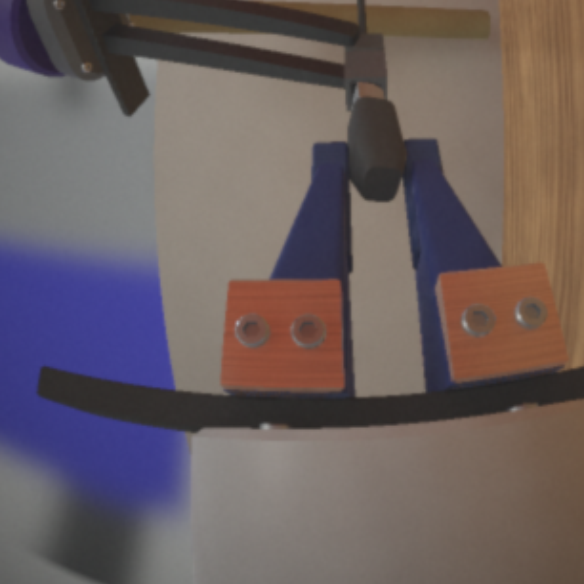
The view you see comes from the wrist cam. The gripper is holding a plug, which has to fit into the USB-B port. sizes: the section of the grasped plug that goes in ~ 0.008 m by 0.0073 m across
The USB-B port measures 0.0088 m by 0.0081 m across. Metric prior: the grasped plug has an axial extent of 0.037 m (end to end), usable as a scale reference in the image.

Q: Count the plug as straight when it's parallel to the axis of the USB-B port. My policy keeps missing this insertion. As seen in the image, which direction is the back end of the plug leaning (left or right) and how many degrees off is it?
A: Right, 2.7 degrees
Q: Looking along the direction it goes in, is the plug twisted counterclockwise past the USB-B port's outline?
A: No.
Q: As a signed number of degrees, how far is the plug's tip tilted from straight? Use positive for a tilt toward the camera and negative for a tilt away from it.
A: -11.6°
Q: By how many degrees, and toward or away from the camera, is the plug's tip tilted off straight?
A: 11.6 degrees, away from the camera.
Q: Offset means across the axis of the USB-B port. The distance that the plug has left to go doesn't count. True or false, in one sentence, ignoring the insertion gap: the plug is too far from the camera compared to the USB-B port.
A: False, it is not too far from the camera.
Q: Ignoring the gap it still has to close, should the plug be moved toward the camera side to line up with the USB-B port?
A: No
